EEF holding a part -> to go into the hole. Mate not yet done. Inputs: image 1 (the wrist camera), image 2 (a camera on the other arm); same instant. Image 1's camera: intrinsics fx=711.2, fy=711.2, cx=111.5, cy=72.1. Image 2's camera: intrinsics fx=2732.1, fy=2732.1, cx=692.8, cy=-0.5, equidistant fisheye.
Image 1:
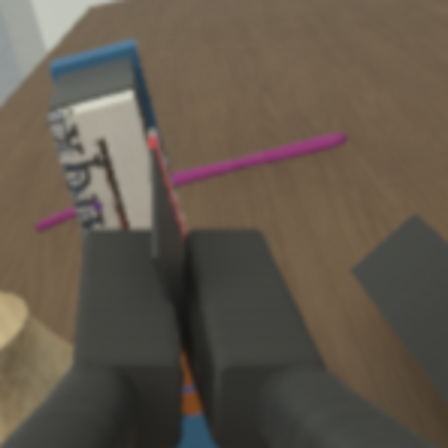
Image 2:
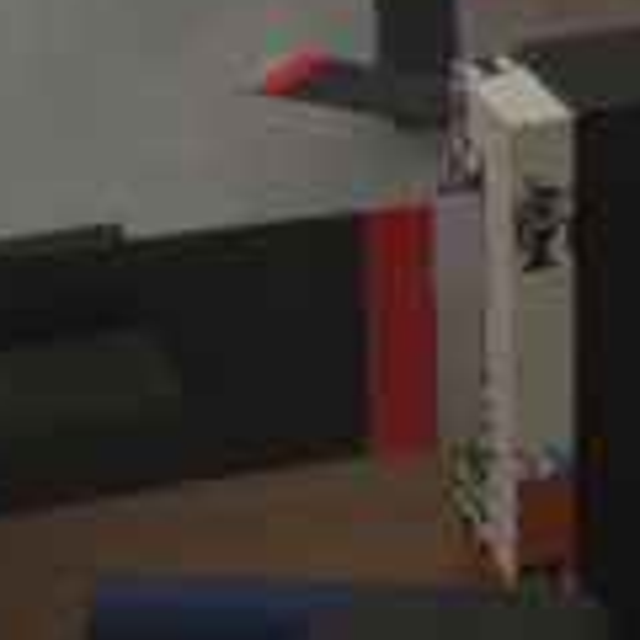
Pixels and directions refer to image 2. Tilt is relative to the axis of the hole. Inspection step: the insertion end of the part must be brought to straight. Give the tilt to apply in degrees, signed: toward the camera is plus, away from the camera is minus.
-2°

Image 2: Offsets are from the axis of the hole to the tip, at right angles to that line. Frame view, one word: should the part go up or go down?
up

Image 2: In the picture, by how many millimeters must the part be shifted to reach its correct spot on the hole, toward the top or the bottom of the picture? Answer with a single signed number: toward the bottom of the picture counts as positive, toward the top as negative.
-3.8 mm

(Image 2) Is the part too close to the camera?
Yes.

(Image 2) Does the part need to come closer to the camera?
No.

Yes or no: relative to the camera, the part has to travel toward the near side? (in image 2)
No

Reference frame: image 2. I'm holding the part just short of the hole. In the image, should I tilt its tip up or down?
Up

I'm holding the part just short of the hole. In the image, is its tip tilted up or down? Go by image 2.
Down

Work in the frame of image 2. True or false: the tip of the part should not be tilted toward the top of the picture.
False
